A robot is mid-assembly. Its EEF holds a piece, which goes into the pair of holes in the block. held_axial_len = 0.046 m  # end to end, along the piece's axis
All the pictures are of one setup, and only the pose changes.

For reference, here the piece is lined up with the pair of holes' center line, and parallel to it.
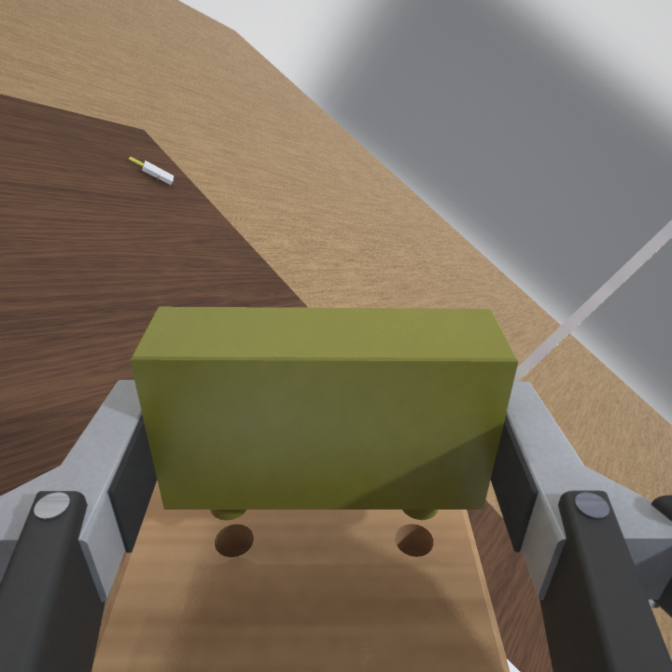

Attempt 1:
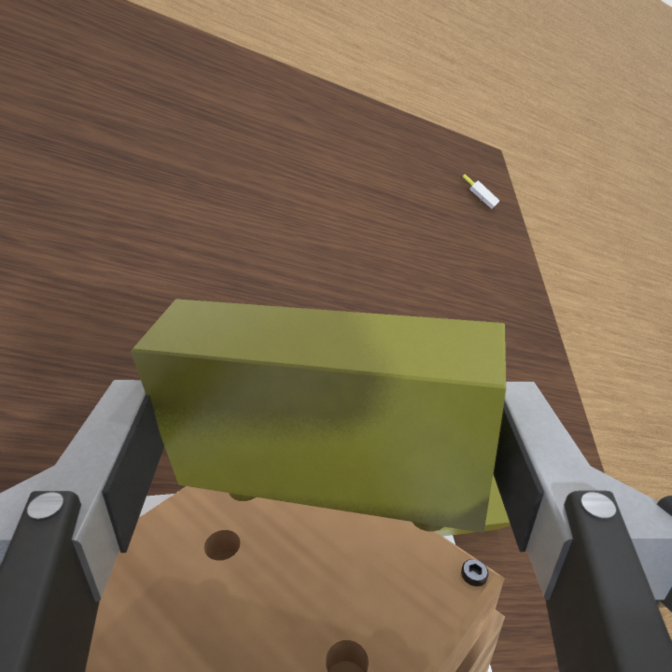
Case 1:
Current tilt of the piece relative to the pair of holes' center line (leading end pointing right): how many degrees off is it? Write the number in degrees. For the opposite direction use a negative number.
+5

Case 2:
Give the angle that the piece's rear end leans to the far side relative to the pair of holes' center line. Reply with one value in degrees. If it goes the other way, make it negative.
-3

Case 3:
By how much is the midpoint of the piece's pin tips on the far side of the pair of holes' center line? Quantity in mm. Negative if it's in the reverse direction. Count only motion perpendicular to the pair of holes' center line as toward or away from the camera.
+8.4

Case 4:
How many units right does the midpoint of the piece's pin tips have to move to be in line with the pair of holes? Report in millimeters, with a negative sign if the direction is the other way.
-13.1
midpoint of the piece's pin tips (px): [334, 501]
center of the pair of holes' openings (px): [278, 597]
